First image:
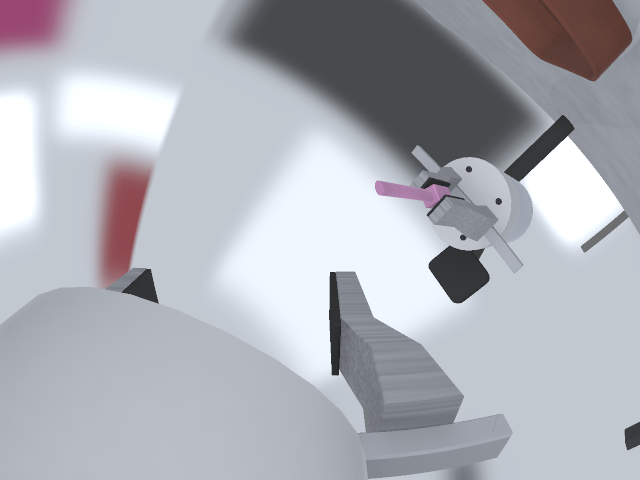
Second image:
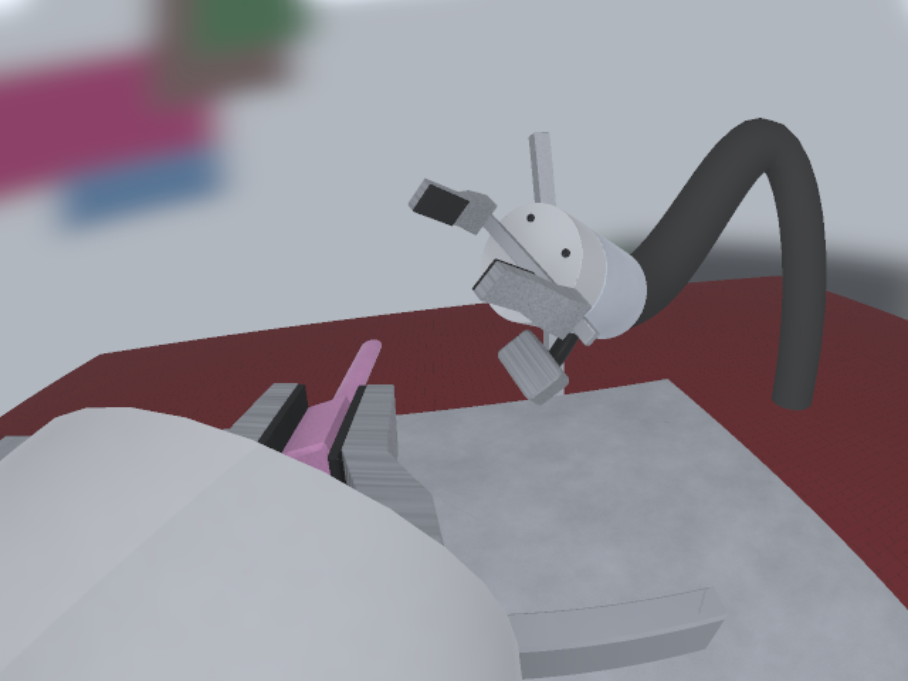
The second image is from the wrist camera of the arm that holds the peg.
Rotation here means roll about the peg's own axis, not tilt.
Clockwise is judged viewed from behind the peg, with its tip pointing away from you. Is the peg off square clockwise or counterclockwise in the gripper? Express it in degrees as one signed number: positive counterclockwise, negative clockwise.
20
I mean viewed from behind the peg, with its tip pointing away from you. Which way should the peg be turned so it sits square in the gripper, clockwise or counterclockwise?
clockwise
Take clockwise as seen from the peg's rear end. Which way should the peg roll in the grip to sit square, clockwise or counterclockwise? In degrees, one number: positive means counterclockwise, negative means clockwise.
-20
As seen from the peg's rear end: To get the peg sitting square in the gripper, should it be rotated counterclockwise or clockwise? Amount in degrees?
20 degrees clockwise
